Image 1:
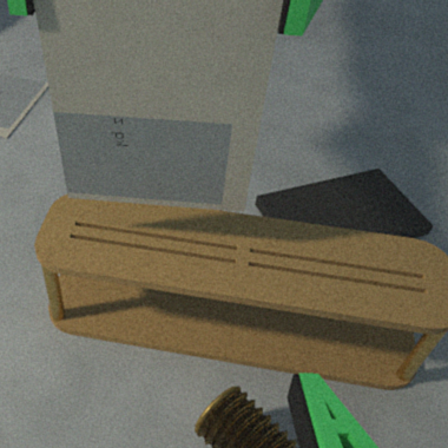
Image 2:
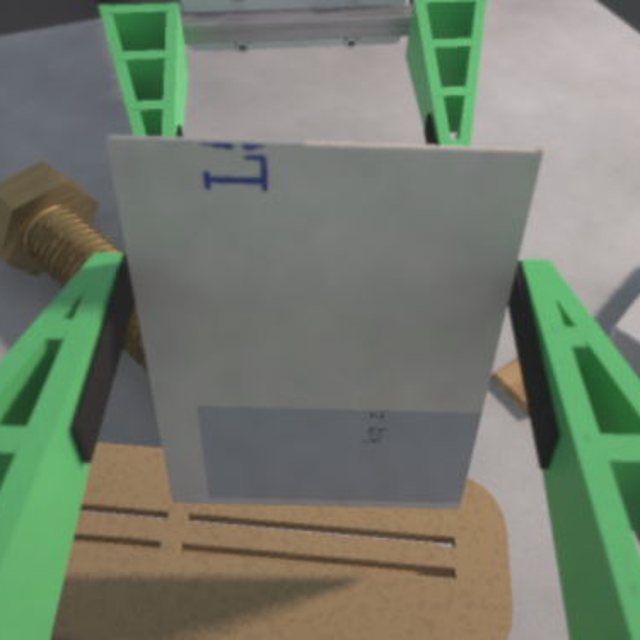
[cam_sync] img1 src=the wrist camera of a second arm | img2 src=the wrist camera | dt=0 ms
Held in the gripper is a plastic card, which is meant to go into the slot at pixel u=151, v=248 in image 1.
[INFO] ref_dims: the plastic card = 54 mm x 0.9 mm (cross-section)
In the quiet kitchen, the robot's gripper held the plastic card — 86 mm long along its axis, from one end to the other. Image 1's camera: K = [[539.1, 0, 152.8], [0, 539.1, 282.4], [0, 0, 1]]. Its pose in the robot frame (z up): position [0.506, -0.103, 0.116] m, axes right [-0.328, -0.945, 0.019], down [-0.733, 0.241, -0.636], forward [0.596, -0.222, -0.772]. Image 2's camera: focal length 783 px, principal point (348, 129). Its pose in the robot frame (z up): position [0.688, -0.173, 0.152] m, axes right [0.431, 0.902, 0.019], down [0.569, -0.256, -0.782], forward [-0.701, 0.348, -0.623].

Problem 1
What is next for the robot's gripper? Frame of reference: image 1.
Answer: Swing the plastic card's rear end 2.2 degrees farther from the camera, pivoting on its bottom. Roll it 4.4 degrees clockwise, as seen from its rear end. Shift the plastic card 0.7 mm left and 2.8 mm closer to the camera. Then guide it straight in.
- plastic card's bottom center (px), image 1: (155, 204)
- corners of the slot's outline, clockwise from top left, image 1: (73, 233), (234, 258), (233, 262), (71, 237)
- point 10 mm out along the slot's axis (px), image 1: (152, 226)
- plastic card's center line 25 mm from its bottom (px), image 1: (155, 137)
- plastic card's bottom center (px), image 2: (316, 504)
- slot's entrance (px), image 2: (319, 529)
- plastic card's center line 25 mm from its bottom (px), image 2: (318, 427)
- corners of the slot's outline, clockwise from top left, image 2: (191, 513), (450, 537), (450, 546), (189, 522)
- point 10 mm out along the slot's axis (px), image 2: (319, 506)
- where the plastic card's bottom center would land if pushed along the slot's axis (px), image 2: (317, 544)
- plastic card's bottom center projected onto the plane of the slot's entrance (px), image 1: (154, 242)

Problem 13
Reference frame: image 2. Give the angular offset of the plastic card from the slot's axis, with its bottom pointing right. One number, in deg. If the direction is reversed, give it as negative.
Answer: -1.2

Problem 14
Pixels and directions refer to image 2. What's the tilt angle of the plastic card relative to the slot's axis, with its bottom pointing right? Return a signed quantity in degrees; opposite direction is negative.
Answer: -1.2
